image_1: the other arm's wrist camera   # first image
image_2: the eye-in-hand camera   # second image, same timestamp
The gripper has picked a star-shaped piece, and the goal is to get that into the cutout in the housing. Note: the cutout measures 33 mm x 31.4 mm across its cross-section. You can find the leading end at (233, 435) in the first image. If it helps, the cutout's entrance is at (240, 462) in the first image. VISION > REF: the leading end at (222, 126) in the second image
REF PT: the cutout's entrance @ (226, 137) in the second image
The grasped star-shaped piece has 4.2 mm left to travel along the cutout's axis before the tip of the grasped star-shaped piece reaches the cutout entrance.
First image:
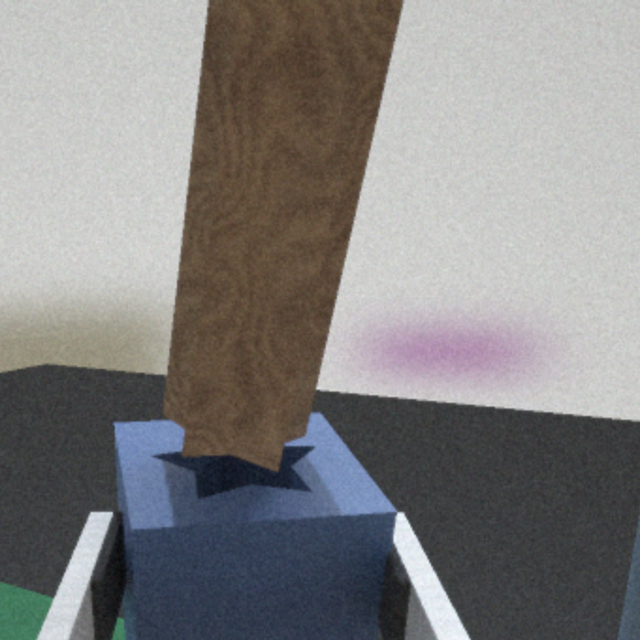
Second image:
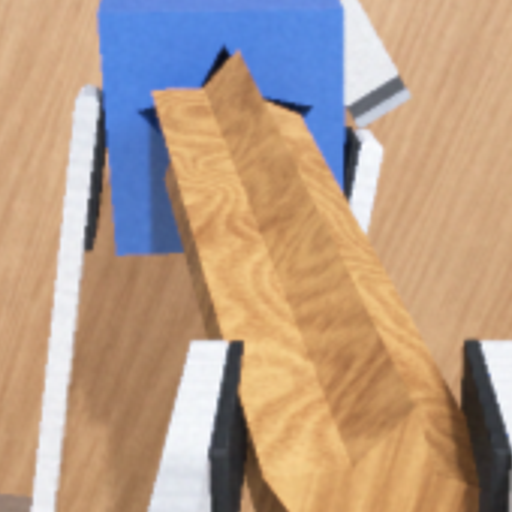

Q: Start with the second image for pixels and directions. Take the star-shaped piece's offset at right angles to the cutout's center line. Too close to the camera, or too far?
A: Too close.
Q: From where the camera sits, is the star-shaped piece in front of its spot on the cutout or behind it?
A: in front
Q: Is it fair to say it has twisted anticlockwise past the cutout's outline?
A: No
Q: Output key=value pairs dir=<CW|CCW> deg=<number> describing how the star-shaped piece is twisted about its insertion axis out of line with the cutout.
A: dir=CW deg=13
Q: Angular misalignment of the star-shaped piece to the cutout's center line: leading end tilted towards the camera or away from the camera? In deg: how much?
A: 5 deg towards
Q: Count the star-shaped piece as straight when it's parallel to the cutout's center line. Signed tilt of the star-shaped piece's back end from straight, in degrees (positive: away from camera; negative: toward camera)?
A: +5°
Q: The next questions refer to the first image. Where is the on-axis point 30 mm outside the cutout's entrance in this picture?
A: (246, 298)
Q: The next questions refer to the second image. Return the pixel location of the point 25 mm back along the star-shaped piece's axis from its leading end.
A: (243, 180)
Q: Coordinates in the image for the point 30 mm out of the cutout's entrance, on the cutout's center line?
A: (232, 190)
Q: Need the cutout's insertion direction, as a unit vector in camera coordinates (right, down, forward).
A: [-0.11, -0.47, 0.88]
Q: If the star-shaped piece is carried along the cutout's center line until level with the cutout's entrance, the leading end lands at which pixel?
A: (221, 119)
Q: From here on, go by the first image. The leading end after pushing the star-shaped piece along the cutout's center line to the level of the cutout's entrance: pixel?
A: (232, 455)
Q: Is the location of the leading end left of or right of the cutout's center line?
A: Left
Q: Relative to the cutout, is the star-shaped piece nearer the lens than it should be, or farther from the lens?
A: Farther
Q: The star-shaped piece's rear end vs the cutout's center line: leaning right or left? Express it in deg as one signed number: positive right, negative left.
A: 7
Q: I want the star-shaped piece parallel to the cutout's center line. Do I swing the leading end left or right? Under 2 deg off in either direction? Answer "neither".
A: Right
